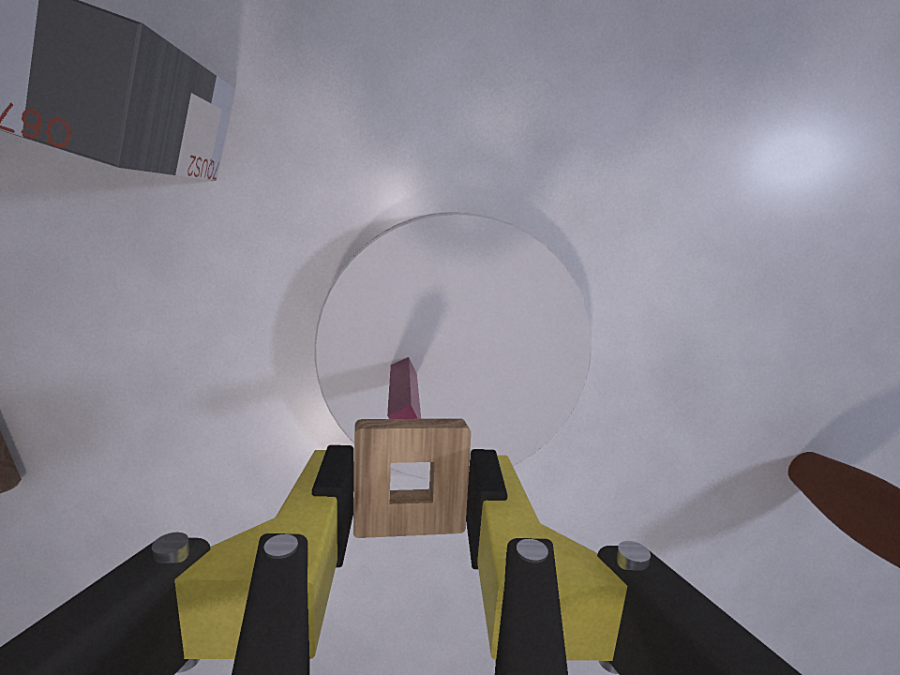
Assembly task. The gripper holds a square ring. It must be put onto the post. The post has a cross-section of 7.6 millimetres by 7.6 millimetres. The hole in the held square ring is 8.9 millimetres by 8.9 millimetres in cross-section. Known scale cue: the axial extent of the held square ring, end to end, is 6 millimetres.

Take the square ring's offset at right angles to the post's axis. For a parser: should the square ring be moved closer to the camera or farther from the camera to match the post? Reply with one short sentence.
It should be moved farther from the camera.
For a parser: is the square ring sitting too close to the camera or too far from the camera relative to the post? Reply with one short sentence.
It is too close to the camera.
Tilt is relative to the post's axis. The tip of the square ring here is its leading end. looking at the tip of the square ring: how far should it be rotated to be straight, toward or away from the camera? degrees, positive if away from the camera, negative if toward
-4°
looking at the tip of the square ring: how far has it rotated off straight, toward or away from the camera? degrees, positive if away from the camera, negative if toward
+4°
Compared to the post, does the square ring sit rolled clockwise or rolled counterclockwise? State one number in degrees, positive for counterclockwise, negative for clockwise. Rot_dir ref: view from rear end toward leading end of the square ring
-26
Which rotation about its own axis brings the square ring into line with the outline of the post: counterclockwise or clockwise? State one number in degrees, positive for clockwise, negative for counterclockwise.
-26
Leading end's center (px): (409, 470)
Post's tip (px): (404, 421)
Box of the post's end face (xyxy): [387, 405, 422, 437]
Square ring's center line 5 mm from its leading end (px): (411, 480)
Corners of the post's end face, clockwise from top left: (387, 415), (411, 405), (422, 427), (398, 437)
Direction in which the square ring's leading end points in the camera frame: [-0.16, -0.18, 0.97]
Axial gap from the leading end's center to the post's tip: 37.9 mm
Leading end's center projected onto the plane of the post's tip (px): (407, 405)
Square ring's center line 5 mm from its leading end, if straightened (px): (409, 482)
